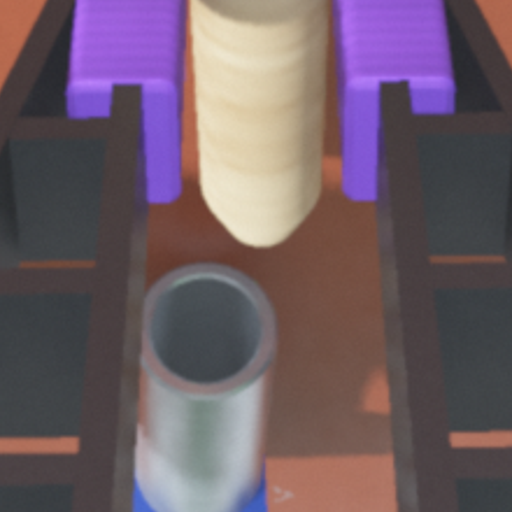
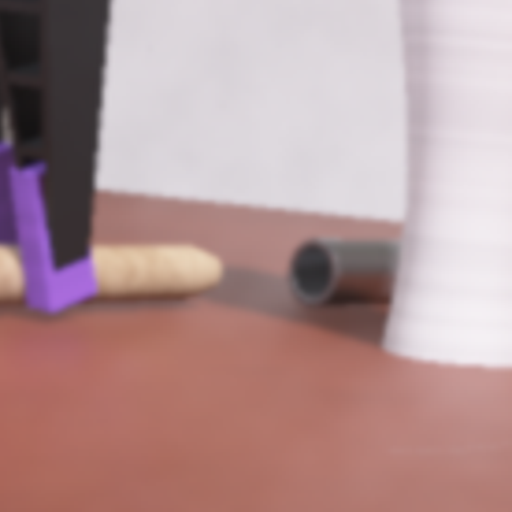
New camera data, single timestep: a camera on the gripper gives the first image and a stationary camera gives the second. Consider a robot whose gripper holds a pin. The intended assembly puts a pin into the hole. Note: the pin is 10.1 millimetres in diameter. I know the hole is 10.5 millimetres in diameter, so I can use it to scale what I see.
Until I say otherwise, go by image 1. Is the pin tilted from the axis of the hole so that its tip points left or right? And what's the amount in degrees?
Right, 3°
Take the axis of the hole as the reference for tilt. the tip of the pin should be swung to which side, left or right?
left
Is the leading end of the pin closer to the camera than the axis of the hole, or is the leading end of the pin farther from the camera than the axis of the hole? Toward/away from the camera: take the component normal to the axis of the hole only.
Farther
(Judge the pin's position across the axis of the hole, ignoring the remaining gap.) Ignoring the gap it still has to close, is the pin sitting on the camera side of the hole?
No
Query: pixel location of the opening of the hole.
[205, 328]
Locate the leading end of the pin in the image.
[262, 210]
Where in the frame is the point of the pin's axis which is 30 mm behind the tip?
[260, 28]
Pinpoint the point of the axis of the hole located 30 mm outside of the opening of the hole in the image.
[212, 182]
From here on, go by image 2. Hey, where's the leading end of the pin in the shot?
[208, 272]
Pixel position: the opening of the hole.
[311, 272]
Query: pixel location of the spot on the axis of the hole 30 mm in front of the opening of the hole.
[200, 273]
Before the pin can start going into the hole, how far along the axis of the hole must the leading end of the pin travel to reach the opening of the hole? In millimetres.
23.8 mm
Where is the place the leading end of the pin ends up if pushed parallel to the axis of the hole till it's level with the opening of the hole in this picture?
[295, 271]
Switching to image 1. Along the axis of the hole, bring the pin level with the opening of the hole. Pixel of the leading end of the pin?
[251, 322]
